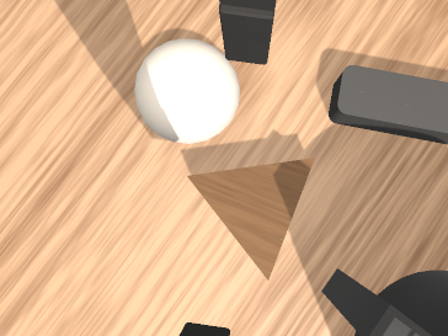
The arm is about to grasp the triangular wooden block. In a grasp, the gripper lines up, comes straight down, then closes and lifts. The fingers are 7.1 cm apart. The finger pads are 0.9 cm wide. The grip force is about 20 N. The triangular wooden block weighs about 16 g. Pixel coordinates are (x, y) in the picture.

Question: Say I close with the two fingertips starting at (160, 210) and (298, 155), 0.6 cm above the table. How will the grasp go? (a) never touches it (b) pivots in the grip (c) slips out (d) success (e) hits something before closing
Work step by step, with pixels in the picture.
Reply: Way in: a finger hits the triangular wooden block at (306, 158).
Answer: e
